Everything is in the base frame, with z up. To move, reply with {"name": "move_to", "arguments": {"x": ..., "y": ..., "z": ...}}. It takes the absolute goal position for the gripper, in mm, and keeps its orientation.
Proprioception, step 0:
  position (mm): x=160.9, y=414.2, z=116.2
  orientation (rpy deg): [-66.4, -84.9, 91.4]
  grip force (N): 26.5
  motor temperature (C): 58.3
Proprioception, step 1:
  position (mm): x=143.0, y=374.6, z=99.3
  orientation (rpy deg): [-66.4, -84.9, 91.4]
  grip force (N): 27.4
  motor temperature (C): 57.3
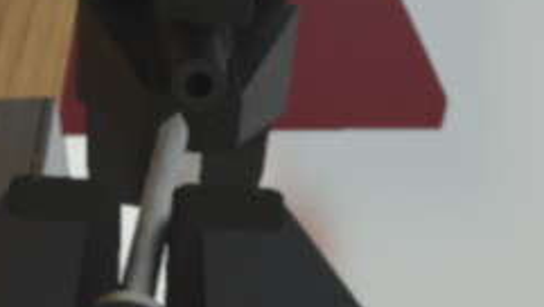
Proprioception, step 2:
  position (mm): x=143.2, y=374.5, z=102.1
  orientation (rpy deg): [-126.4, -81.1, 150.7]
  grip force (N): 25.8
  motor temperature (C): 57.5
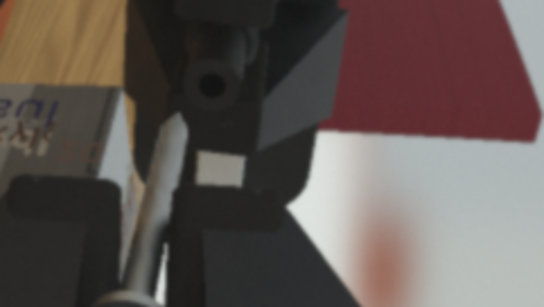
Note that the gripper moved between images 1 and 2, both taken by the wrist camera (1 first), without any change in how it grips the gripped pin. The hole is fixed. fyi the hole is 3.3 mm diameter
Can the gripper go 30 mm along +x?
{"name": "move_to", "arguments": {"x": 173.2, "y": 374.5, "z": 102.1}}
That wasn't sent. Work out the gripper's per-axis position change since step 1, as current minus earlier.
x=0.2, y=-0.1, z=2.8
